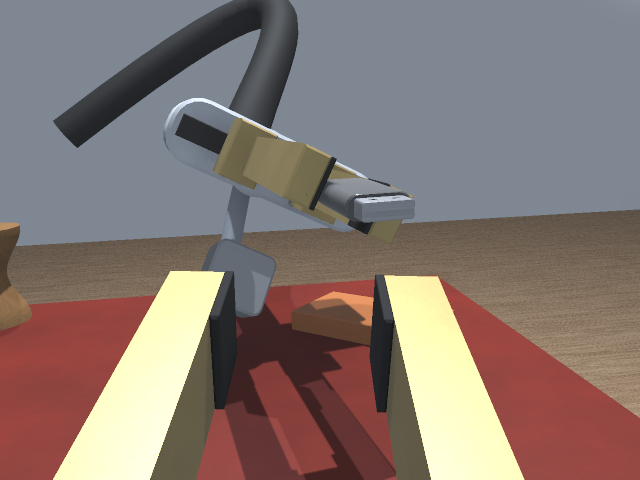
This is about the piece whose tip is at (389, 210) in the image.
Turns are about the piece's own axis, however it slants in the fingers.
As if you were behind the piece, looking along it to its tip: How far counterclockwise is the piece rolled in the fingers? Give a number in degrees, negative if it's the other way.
-27
